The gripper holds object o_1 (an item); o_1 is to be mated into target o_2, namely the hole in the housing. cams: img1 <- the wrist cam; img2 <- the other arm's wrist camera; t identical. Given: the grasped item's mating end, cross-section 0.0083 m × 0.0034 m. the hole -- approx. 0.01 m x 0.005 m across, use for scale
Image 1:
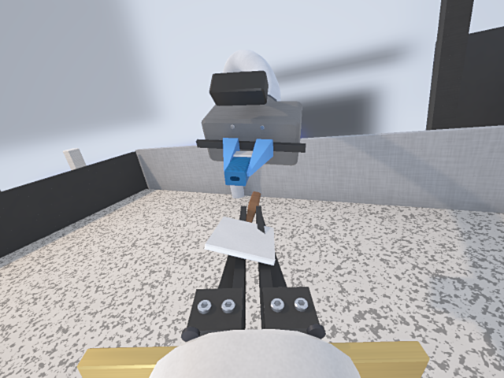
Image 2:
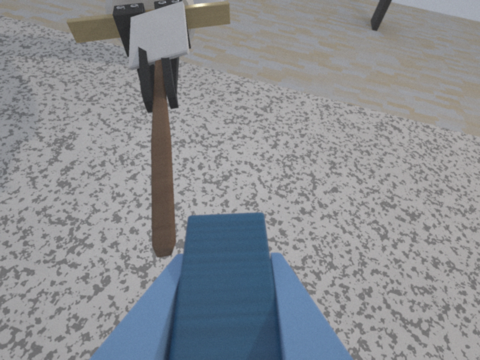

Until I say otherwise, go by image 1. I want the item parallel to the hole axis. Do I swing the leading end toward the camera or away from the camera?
toward

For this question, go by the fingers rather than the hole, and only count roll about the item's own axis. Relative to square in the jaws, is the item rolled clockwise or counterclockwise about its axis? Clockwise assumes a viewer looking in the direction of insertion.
clockwise

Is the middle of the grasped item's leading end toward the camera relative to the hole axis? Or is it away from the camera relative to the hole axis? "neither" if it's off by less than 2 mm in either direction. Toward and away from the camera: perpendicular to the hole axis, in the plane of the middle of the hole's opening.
away

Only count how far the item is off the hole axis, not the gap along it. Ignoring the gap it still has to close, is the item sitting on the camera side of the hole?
No

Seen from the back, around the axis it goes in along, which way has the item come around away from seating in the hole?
Clockwise
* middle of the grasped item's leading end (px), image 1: (256, 192)
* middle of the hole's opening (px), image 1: (234, 178)
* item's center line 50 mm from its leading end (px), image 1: (253, 205)
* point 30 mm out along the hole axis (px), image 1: (226, 195)
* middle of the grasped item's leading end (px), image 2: (164, 255)
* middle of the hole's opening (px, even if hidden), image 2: (227, 230)
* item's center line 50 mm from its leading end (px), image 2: (160, 132)
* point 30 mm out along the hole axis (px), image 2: (227, 163)
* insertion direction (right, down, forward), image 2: [0.04, 0.68, -0.73]
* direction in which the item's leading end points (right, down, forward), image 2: [0.15, 0.88, -0.44]
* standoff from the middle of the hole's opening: 1.1 mm
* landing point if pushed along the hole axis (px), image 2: (163, 259)
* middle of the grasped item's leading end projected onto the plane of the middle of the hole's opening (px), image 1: (257, 192)

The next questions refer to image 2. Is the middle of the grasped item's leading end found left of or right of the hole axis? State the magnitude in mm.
left, 18.2 mm

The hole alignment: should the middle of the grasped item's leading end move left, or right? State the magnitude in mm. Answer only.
right, 18.2 mm
